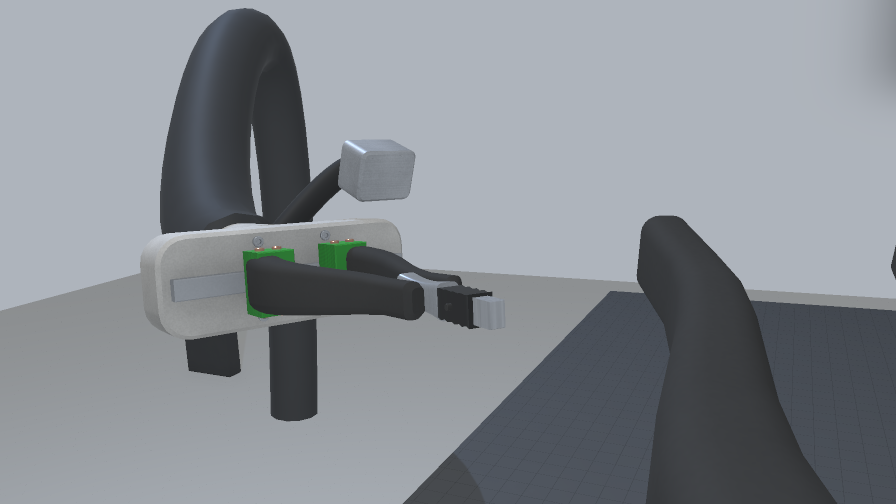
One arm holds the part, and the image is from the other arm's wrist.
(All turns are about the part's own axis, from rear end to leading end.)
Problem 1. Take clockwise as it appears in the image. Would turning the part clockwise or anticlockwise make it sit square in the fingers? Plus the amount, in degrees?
0°
